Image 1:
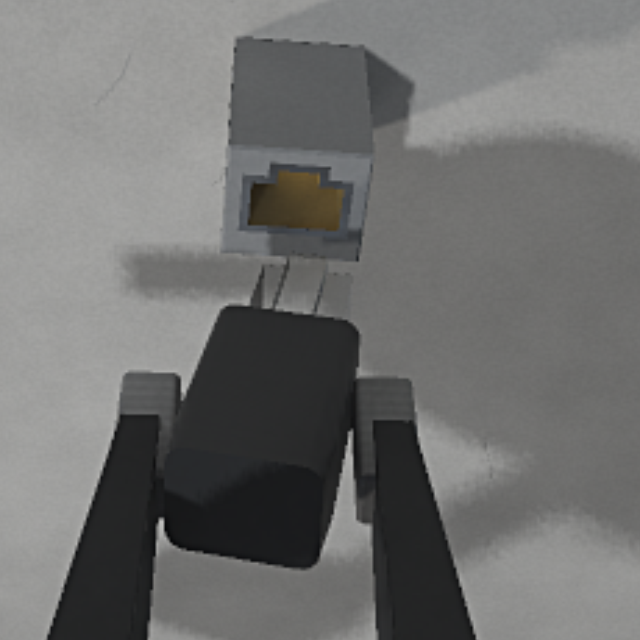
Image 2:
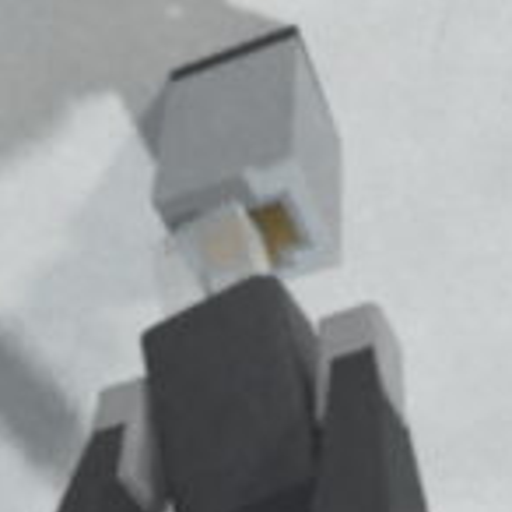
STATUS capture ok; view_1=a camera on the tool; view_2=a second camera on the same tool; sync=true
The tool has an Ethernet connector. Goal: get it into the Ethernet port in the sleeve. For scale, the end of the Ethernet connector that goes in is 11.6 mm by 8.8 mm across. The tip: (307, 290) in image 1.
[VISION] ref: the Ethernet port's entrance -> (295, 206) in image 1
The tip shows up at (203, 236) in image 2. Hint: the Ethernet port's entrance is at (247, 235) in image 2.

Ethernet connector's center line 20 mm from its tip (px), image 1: (279, 382)
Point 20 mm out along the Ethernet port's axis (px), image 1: (296, 315)
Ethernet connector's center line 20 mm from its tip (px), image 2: (235, 366)
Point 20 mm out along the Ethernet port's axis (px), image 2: (239, 347)
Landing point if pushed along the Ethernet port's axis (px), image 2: (208, 195)
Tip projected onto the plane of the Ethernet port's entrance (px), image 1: (306, 250)
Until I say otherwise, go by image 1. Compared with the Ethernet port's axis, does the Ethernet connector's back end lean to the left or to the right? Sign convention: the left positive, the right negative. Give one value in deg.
10
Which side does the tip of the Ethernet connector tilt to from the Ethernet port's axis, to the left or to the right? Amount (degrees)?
10° right
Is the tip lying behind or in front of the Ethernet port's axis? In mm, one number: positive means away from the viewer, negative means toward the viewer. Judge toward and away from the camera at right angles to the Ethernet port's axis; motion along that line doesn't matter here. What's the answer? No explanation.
7
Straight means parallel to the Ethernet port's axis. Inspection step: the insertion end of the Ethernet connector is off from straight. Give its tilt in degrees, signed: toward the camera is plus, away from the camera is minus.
-11°
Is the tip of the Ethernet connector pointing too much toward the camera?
No
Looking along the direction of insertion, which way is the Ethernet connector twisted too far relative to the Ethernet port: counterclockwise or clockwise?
counterclockwise
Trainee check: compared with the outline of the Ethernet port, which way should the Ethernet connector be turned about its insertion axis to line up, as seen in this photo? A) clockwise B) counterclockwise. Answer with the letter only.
A
